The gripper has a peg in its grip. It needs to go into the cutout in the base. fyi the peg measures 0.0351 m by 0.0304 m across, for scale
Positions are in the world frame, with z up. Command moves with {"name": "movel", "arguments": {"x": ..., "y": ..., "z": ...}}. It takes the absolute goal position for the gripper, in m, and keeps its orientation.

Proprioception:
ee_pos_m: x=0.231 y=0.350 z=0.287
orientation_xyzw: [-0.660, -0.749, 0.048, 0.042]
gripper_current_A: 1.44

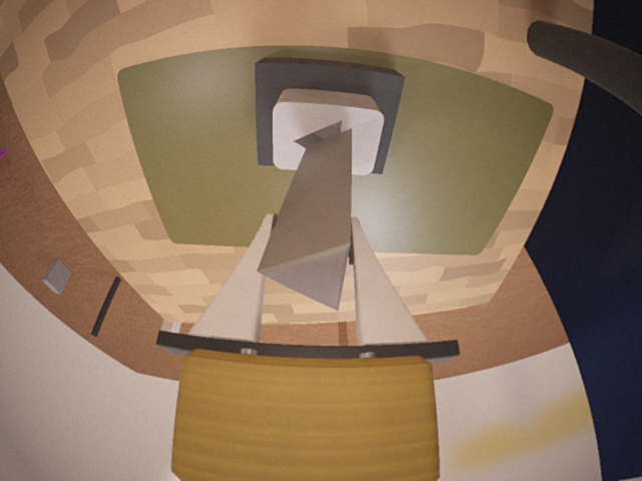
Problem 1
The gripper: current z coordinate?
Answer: 0.287 m
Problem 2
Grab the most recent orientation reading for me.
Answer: [-0.660, -0.749, 0.048, 0.042]
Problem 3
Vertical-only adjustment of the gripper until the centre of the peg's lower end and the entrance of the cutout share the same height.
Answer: {"name": "movel", "arguments": {"x": 0.231, "y": 0.350, "z": 0.283}}
